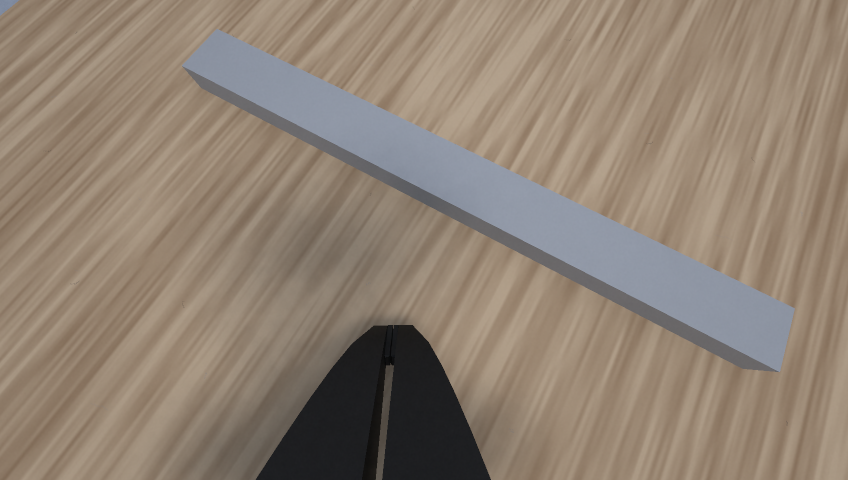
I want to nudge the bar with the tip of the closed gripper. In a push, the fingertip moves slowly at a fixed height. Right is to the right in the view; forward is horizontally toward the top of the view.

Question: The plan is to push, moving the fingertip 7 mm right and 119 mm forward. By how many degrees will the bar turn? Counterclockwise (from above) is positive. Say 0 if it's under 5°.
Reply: -23

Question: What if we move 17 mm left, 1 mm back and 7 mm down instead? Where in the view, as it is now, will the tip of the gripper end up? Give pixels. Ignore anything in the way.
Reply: (347, 333)
